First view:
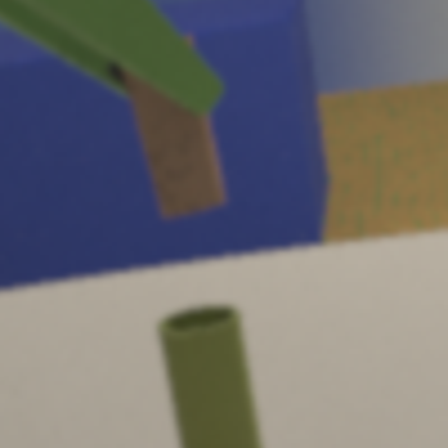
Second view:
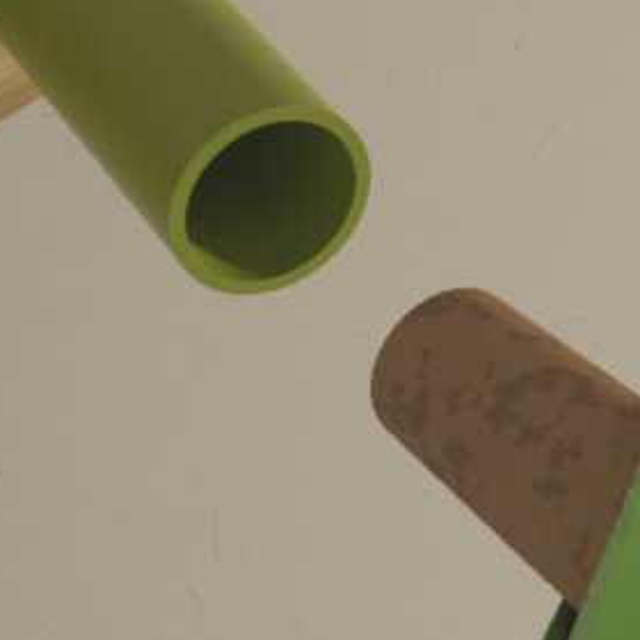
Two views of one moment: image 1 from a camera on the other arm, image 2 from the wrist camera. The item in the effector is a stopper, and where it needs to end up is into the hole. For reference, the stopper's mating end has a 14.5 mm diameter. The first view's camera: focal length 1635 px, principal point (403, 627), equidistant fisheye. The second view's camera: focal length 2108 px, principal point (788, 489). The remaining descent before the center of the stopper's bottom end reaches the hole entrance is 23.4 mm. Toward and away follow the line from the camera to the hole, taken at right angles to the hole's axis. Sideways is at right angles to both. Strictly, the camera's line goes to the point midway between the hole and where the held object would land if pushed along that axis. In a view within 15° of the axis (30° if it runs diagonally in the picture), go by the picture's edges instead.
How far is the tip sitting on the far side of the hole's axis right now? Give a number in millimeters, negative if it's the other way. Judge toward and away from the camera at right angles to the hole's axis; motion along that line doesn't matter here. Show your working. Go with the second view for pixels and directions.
The second view: tip at (446, 366), hole at (272, 202)
The first view: tip at (193, 208), hole at (198, 318)
Let g be the gap along the axis, d the offset away from the second view's camera, and s the offset to the right in the second view
s ≈ 1.6 mm
In the second view it looks 17.7 mm out along the axis: 0.67 g + 0.74 d = 17.7
In the first view it looks 22.7 mm out along the axis: 0.96 g - 0.04 d + 0.29 s = 22.7
Solving: g = 23.3 mm, d = 2.8 mm
Answer: 2.8

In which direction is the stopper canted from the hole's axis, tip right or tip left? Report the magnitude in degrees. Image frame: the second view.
Left, 6°

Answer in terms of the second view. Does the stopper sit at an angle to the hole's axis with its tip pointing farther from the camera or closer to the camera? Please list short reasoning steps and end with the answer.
Tip at (446, 366)
20 mm back along its center line: (598, 490)
If it were straight, that would be at (585, 522)
The difference has a component of 13.1 px closer to the camera
At about 8.28 px/mm, that's 13.1 / 8.28 = 1.6 mm
Its rear end leans asin(1.6 / 20) = 5° that way, so its tip points farther from the camera
Answer: Farther
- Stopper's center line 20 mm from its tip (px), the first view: (171, 116)
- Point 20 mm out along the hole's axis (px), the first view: (182, 228)
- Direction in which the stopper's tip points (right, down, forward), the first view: [0.20, 0.90, 0.38]
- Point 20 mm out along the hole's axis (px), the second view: (391, 337)
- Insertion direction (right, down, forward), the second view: [-0.59, -0.59, 0.55]
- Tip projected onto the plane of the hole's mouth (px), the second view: (304, 209)
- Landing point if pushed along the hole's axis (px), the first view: (212, 314)

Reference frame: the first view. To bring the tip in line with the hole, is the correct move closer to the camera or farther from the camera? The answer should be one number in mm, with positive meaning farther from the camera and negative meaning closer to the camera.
-1.3

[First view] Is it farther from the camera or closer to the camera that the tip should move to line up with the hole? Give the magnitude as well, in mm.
Closer, 1.3 mm
